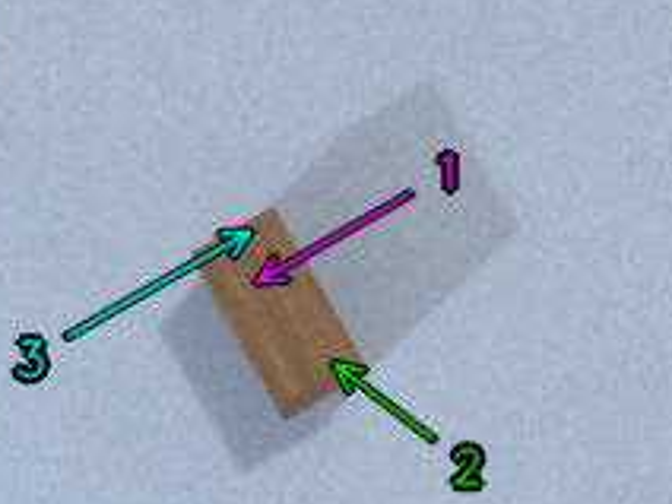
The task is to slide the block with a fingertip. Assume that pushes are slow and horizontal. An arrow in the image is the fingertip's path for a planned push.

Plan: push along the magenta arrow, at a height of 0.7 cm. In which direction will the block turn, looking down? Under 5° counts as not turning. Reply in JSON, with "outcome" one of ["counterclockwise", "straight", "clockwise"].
{"outcome": "counterclockwise"}
